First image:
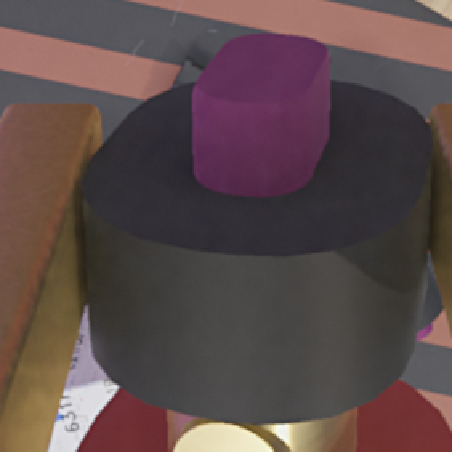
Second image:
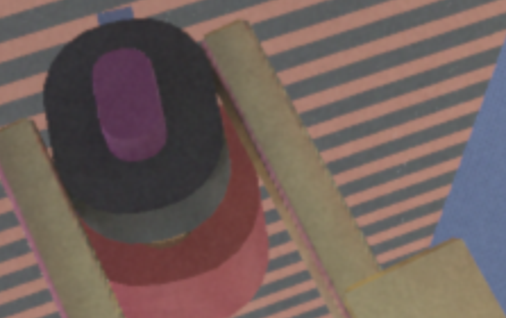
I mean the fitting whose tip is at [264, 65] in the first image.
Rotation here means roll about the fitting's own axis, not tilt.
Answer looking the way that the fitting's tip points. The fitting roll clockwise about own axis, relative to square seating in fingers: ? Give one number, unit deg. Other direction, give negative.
-14
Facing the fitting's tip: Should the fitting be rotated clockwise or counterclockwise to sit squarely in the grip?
counterclockwise
